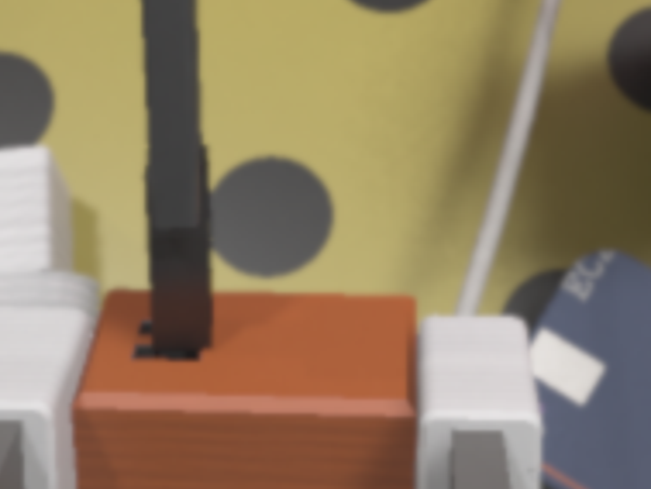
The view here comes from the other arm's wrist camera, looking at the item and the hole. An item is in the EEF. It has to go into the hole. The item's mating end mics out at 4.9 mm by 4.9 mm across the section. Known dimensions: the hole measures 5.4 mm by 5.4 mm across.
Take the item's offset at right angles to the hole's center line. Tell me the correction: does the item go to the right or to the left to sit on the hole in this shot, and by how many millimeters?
To the left, 1.2 millimeters
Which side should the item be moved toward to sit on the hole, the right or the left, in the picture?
left
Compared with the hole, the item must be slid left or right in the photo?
Left
